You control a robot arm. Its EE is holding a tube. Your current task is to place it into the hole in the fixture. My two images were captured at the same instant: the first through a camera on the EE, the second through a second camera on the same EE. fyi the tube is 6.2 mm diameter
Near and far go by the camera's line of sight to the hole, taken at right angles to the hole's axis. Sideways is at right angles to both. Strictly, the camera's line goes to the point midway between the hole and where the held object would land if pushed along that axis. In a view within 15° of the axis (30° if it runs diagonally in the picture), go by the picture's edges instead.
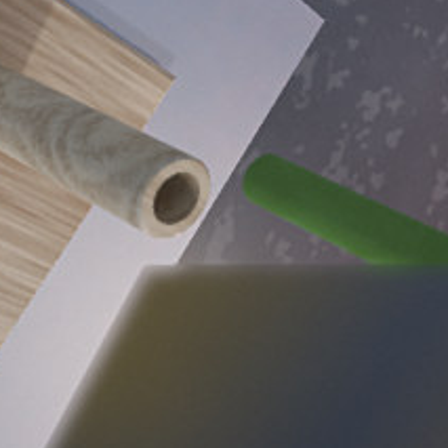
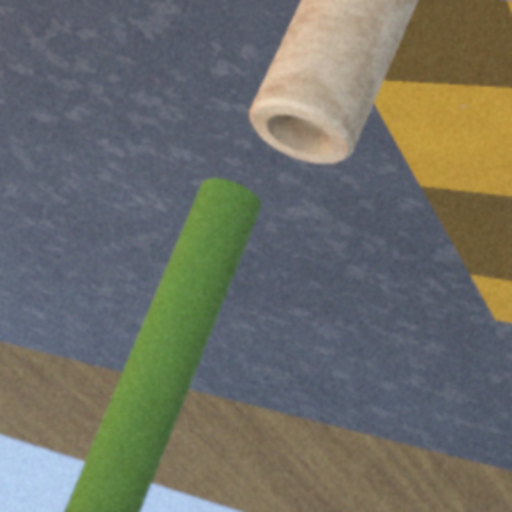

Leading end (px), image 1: [264, 178]
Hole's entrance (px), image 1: [176, 198]
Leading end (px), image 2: [231, 195]
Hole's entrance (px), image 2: [299, 134]
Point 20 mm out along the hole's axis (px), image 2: [215, 321]
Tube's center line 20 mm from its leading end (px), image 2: [157, 377]
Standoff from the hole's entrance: 4.7 mm
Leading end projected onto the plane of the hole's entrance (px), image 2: [249, 156]
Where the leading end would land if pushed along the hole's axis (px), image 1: [239, 166]
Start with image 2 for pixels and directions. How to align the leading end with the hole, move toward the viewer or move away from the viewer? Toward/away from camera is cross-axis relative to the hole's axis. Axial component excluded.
Toward
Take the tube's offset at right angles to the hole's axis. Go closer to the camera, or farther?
Closer.
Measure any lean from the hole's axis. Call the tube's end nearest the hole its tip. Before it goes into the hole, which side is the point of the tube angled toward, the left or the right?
It's angled toward the left.
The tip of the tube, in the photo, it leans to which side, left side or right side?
left
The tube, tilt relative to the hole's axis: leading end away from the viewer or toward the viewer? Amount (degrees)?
2° away
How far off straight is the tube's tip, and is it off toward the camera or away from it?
2°, away from the camera
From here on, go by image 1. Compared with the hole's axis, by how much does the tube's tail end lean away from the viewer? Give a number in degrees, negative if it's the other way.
-3
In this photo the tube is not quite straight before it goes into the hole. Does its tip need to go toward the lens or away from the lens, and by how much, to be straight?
Toward the lens, 3°
